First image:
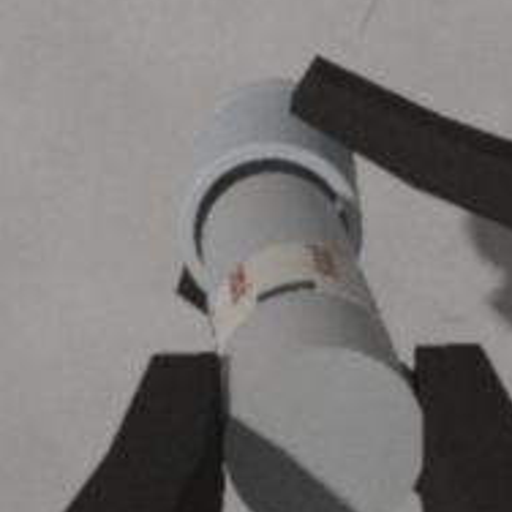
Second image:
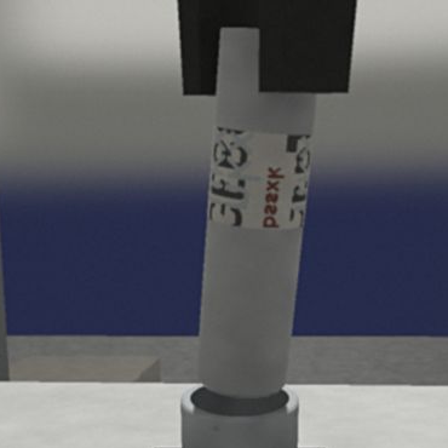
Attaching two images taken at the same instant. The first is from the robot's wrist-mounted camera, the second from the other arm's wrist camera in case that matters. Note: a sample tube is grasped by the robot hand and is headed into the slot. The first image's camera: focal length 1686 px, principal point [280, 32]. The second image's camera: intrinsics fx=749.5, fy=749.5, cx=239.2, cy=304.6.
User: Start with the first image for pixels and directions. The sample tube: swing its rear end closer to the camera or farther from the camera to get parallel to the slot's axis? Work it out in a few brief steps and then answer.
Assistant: If it were straight, the sample tube would be seen about 19° from end-on
It's seen about 16° from end-on
Its rear end leans 19 - 16 = 3° closer to the camera, so its tip points farther from the camera
Answer: farther
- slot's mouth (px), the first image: [270, 232]
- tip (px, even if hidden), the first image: [272, 239]
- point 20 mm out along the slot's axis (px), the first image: [268, 289]
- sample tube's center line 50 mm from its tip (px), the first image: [310, 387]
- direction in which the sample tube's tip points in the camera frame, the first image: [-0.08, -0.16, 0.98]
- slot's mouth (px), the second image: [239, 397]
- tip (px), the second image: [241, 381]
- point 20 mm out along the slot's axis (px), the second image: [239, 296]
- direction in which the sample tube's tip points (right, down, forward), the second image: [-0.08, 0.95, 0.29]
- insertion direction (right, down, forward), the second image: [0.00, 0.97, 0.25]
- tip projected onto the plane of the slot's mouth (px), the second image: [241, 397]
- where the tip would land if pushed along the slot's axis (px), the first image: [272, 231]
